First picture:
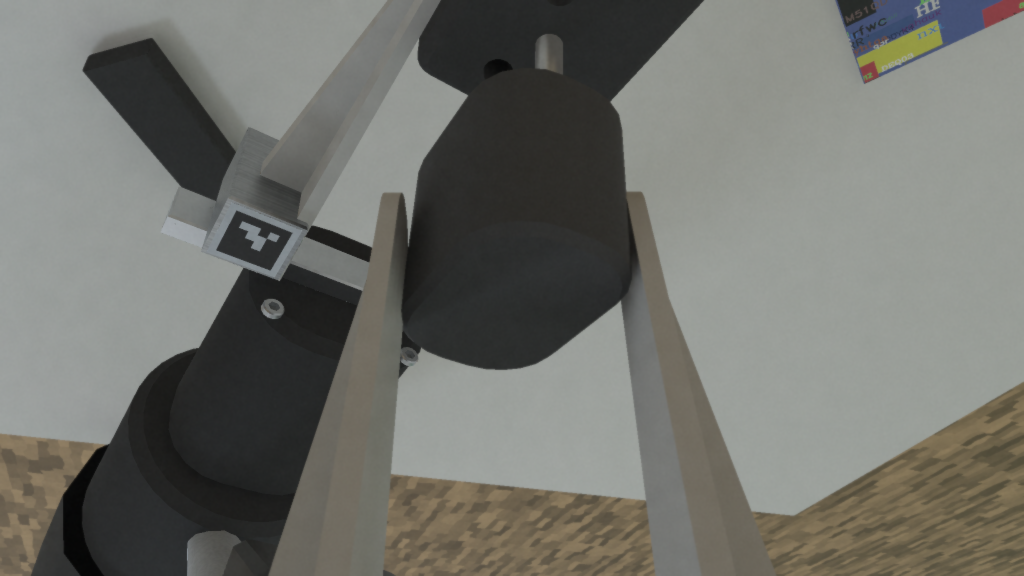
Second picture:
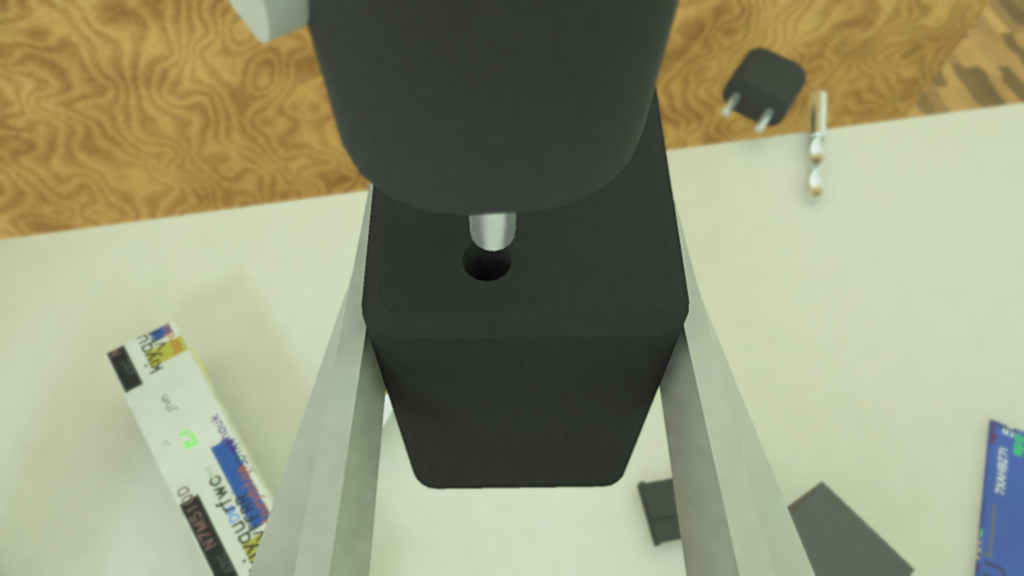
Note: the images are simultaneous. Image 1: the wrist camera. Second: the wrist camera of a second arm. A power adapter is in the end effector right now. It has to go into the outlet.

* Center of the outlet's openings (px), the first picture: (527, 33)
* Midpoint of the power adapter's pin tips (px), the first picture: (519, 83)
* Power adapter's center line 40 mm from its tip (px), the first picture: (511, 277)
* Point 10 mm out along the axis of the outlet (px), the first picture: (529, 67)
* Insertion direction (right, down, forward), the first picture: [-0.01, -0.77, 0.64]
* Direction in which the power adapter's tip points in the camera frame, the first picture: [0.03, -0.82, 0.57]
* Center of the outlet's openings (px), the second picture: (487, 192)
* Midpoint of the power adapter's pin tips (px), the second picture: (486, 153)
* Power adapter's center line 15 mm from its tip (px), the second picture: (485, 51)
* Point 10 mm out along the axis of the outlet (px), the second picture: (485, 133)
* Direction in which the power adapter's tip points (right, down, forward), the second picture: [-0.02, 0.43, 0.90]
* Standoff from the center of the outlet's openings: 10.4 mm
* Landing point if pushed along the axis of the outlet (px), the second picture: (488, 214)
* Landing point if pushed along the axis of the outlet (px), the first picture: (518, 47)
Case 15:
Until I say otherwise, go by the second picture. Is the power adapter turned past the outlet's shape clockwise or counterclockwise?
counterclockwise
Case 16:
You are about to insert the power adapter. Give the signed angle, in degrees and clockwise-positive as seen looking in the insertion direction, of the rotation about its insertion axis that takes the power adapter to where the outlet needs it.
+4°
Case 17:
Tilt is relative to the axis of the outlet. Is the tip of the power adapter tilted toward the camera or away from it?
away
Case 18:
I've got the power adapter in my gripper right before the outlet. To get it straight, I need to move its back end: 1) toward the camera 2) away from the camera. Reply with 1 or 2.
2
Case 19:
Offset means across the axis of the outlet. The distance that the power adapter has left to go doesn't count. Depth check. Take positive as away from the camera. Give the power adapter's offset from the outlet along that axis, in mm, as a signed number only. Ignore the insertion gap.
-3.3
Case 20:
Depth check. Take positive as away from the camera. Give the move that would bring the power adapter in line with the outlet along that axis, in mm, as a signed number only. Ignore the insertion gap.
+3.3
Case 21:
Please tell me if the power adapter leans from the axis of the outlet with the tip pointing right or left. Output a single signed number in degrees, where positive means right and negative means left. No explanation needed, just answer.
-1
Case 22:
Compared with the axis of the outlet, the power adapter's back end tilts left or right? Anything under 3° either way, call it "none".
none
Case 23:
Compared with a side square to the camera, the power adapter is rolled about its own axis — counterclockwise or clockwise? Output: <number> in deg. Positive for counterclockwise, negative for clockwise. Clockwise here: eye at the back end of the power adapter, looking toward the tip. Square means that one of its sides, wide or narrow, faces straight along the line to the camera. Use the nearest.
3
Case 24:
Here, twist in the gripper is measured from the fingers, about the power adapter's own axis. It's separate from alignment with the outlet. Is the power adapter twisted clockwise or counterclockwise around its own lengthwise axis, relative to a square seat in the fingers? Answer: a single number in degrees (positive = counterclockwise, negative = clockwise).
-29
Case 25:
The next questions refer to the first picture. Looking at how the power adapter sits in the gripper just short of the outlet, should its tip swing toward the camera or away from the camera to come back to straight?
Its tip should swing 5° away from the camera.
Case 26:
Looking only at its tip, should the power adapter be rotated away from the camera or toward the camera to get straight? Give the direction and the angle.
Away from the camera, 5°
